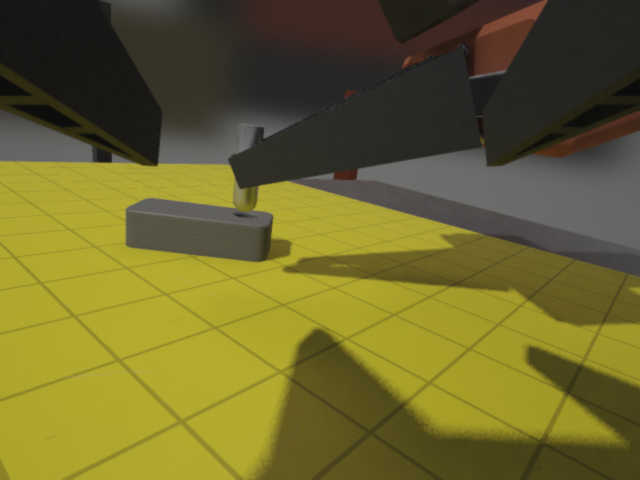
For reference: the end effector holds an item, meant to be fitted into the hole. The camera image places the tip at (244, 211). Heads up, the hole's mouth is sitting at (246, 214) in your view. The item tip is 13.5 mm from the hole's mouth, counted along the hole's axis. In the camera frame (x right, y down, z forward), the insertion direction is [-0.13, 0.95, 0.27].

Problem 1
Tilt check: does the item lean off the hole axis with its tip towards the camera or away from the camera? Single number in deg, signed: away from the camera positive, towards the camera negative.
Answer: 0
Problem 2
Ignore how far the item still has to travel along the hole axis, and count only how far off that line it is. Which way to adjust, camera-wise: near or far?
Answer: Far.
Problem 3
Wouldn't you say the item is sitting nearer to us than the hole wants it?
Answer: Yes
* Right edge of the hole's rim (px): (258, 215)
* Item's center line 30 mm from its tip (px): (250, 140)
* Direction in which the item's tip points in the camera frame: [-0.13, 0.95, 0.27]
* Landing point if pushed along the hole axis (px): (241, 241)
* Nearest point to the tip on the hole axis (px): (248, 190)
